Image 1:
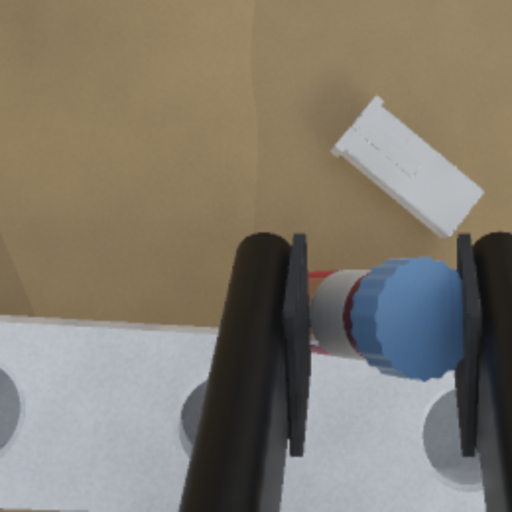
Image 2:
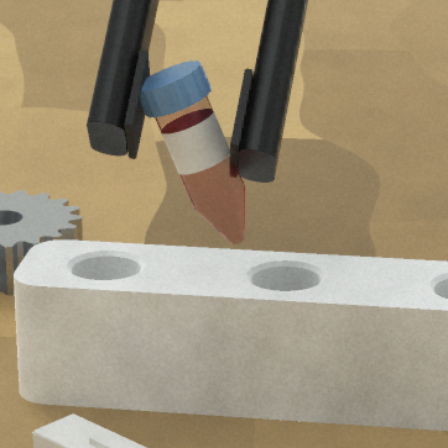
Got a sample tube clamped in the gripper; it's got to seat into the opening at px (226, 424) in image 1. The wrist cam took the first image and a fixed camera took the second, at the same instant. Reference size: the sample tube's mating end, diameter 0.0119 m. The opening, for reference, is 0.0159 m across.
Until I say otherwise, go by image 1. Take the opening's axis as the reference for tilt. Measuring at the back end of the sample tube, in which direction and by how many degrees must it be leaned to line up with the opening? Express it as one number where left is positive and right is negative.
+22°
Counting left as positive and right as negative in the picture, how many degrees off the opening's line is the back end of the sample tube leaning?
-22°
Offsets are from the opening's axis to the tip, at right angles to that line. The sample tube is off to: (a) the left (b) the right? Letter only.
b
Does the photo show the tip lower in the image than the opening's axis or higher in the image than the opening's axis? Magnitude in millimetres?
19 mm higher
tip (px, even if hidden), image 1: (288, 309)
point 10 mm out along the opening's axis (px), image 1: (227, 433)
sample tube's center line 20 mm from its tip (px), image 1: (350, 313)
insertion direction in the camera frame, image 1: [-0.15, 0.23, 0.96]
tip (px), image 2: (238, 241)
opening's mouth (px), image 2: (285, 275)
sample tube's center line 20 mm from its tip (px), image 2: (203, 158)
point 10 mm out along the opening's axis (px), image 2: (285, 234)
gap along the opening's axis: 16 mm
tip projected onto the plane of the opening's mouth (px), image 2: (238, 307)
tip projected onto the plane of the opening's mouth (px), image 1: (281, 307)
